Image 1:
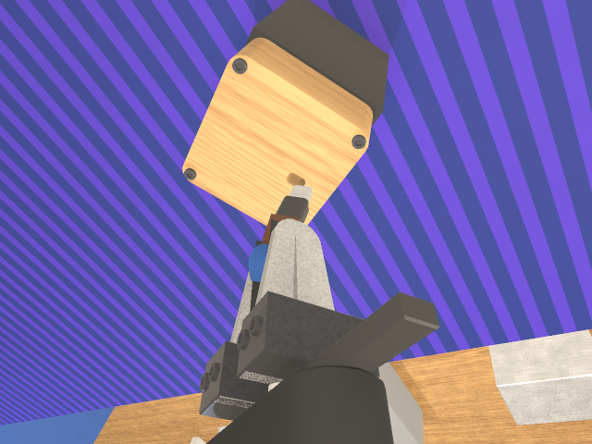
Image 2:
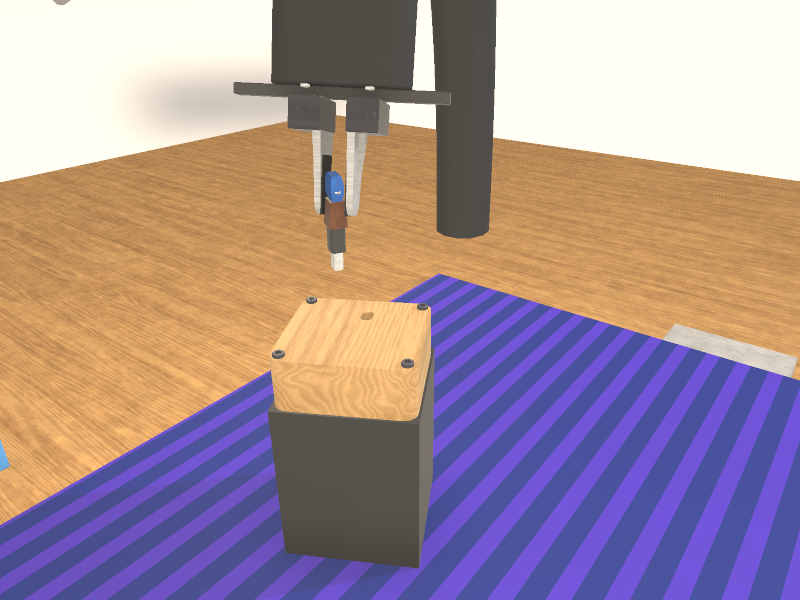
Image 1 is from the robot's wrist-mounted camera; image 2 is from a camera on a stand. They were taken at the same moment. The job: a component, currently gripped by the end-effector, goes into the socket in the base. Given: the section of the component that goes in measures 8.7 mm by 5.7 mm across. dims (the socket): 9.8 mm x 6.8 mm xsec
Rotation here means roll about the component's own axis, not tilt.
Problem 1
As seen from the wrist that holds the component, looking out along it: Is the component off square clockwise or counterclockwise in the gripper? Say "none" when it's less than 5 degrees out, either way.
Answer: Counterclockwise
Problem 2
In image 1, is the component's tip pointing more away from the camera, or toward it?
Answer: Away
